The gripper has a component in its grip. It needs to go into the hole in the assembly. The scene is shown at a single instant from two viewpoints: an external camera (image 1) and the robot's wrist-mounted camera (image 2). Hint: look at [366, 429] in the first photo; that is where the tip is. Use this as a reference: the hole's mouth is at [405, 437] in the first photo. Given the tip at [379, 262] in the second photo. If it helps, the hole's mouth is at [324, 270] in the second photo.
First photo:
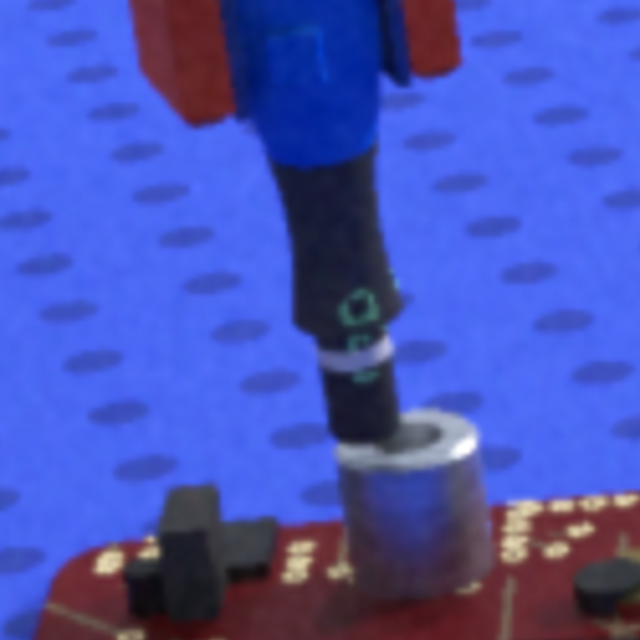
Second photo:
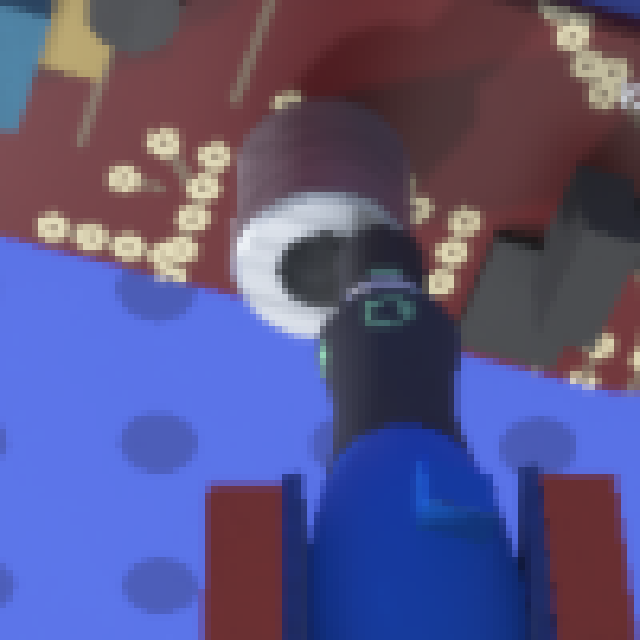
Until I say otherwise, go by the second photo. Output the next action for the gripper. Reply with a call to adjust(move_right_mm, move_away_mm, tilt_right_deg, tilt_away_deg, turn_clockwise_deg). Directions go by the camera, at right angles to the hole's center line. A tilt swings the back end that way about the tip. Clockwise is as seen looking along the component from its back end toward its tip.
adjust(-3.2, 2.0, -2, 5, 0)
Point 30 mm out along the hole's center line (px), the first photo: [349, 36]
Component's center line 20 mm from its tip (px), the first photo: [325, 171]
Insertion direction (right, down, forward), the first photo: [0.09, 0.93, 0.36]
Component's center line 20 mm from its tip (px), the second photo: [400, 464]
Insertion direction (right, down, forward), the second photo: [0.00, -0.58, 0.81]
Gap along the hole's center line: 2 mm
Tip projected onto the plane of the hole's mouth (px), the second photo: [379, 240]
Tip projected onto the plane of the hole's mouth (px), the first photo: [370, 457]
